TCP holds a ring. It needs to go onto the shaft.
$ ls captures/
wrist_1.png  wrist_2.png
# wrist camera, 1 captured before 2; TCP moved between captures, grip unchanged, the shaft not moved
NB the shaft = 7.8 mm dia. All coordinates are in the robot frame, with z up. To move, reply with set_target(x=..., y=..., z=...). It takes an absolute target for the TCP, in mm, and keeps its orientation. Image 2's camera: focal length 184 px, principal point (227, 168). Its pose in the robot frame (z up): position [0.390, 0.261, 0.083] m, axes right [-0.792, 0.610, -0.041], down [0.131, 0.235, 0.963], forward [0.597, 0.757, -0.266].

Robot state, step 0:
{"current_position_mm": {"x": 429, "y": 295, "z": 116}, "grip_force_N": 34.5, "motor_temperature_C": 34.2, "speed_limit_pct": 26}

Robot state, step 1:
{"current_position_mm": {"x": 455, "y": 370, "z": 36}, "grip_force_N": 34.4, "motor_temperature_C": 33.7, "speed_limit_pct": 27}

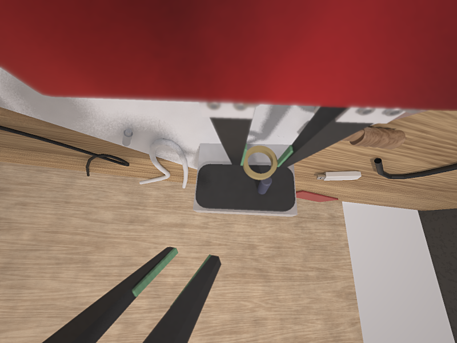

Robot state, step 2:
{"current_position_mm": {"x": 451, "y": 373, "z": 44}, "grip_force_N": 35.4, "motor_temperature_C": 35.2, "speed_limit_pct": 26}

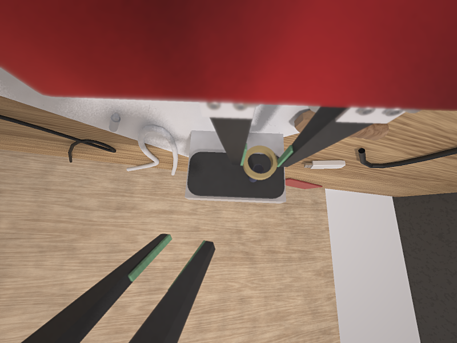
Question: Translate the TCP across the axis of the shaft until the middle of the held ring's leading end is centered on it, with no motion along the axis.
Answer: set_target(x=451, y=373, z=47)
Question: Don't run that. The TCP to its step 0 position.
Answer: set_target(x=429, y=295, z=116)
